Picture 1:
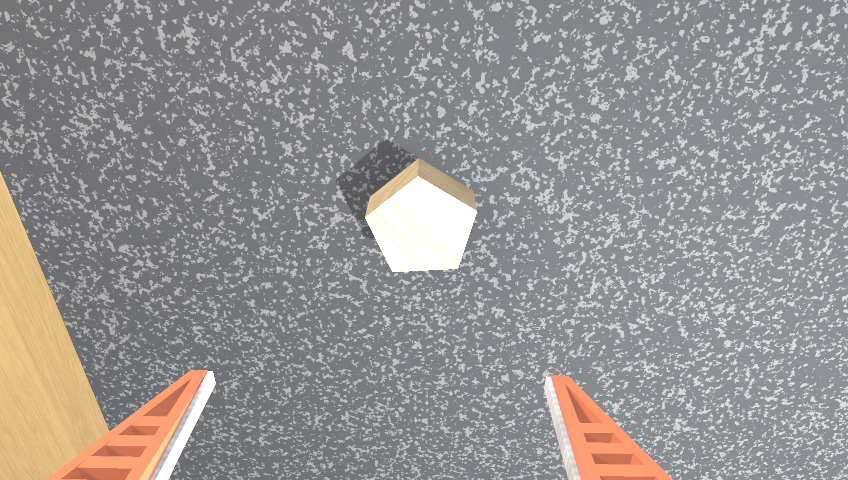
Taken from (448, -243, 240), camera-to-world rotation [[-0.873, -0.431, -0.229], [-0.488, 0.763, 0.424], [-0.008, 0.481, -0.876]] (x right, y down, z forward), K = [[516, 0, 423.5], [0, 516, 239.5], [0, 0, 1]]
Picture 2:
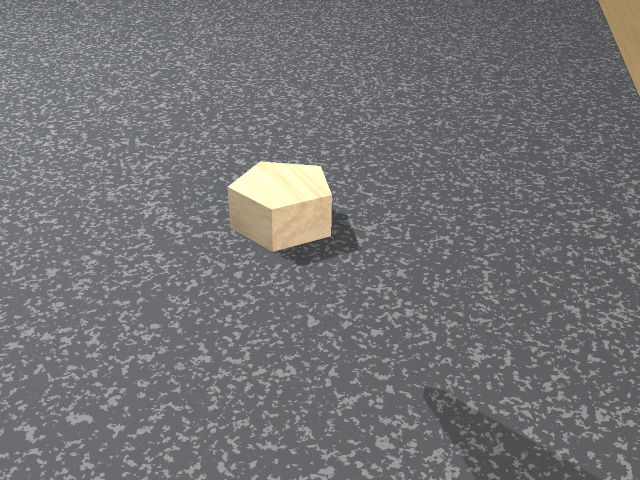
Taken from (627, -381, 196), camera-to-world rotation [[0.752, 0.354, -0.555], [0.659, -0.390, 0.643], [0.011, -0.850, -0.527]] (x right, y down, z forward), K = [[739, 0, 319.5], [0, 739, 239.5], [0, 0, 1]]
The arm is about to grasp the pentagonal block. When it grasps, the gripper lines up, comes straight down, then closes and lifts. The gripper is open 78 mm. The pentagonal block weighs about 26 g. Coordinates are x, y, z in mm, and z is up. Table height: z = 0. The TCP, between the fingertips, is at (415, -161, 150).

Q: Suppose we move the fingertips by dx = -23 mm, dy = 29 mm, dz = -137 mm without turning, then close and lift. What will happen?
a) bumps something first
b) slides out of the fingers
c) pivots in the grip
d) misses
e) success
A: e
